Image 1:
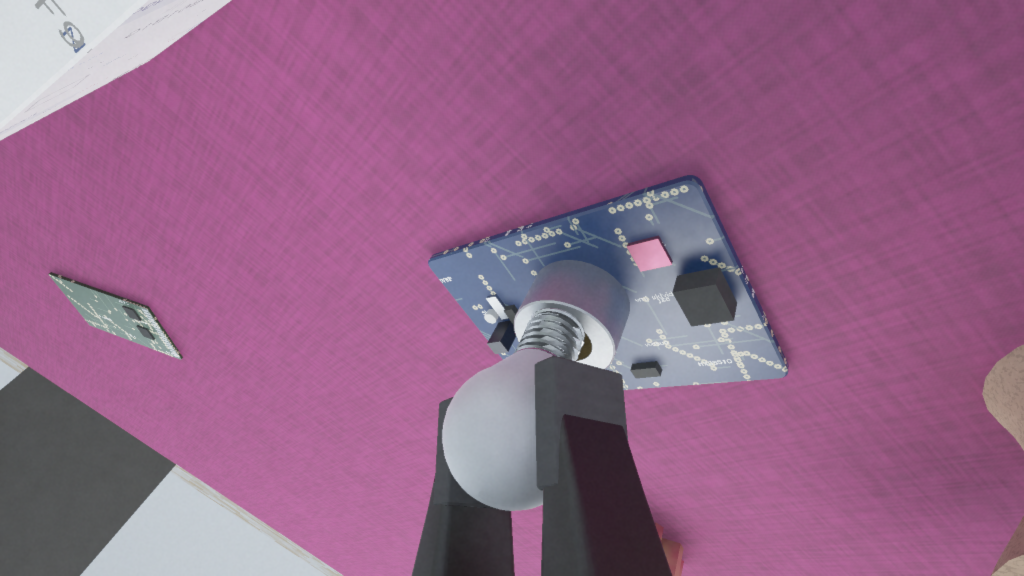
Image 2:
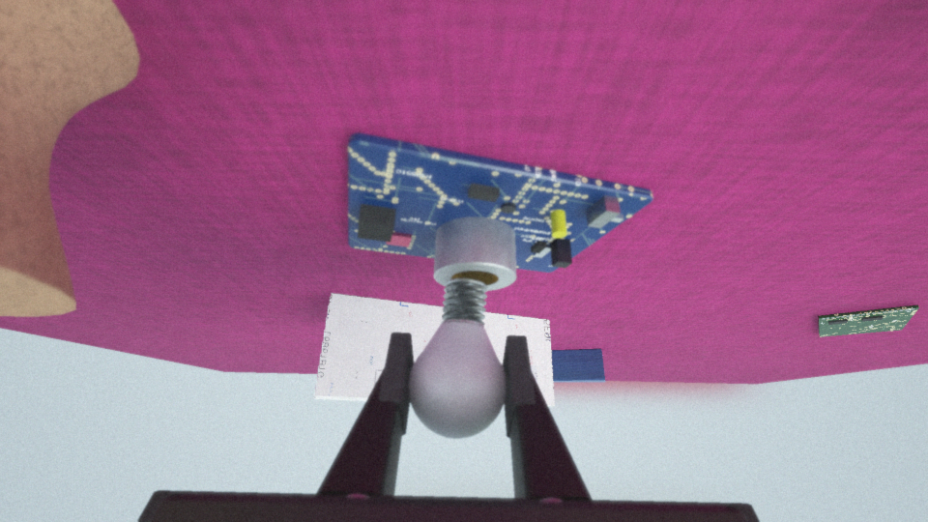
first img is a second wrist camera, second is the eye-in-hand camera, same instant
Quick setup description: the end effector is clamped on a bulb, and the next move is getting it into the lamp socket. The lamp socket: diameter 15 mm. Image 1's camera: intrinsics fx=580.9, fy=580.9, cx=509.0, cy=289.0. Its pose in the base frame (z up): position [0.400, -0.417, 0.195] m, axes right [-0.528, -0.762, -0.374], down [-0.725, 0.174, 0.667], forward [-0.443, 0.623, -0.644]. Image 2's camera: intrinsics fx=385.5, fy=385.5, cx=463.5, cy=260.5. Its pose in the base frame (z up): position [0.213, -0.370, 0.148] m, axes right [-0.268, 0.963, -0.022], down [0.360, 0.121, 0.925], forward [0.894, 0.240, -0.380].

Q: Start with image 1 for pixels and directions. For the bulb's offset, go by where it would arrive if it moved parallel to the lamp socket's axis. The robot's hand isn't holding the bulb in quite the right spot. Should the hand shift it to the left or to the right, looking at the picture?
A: It should shift it to the right.
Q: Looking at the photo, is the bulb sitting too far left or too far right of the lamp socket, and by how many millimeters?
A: Too far left, 2.3 mm
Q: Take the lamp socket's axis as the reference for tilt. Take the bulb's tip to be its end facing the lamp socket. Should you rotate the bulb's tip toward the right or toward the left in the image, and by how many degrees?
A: Toward the right, 2°
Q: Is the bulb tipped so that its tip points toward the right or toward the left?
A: Its tip points toward the left.
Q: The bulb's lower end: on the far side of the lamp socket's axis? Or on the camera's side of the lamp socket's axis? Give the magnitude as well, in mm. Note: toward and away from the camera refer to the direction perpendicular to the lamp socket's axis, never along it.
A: Camera's side, 4.3 mm
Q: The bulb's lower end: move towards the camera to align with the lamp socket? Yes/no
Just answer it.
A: No
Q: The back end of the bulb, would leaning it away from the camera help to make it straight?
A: Yes
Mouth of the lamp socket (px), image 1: [562, 340]
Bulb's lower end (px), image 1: [557, 327]
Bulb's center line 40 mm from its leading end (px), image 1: [498, 473]
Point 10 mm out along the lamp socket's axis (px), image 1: [548, 371]
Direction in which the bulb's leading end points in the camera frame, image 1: [0.34, -0.64, 0.69]
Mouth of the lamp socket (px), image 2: [474, 279]
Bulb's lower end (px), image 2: [466, 284]
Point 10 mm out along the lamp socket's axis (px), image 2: [474, 310]
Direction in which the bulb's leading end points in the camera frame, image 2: [0.08, -0.92, 0.38]
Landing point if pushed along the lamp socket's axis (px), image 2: [466, 283]
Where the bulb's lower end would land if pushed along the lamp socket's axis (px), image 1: [558, 326]
